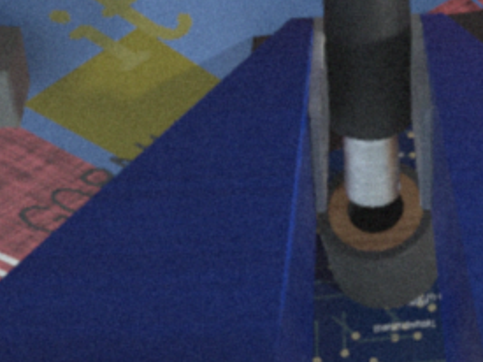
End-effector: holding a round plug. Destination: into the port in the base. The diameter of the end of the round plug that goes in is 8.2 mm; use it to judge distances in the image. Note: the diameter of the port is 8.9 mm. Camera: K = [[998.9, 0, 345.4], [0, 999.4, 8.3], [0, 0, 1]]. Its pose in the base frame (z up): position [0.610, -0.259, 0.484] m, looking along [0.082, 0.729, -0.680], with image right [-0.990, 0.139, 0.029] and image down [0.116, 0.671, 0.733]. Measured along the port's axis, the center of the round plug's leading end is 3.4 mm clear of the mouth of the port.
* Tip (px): (373, 195)
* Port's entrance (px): (375, 208)
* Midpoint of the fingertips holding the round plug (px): (368, 59)
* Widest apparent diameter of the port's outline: 58 px
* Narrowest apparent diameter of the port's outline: 50 px
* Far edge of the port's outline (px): (370, 184)
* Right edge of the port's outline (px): (403, 201)
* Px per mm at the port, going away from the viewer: 5.6
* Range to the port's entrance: 15.7 cm
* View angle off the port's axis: 32°
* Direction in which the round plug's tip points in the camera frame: [0.04, 0.89, 0.45]
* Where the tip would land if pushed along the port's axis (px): (375, 207)

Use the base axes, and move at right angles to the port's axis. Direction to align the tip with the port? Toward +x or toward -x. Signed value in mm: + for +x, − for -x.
0

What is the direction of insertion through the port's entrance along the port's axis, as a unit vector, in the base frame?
[0.00, 1.00, 0.00]

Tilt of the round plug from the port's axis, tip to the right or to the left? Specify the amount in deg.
Left, 9°

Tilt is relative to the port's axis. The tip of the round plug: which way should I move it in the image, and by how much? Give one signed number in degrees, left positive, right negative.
-9°

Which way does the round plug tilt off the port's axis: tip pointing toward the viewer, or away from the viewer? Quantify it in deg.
Toward, 20°

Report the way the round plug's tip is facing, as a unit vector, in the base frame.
[0.10, 0.93, 0.35]
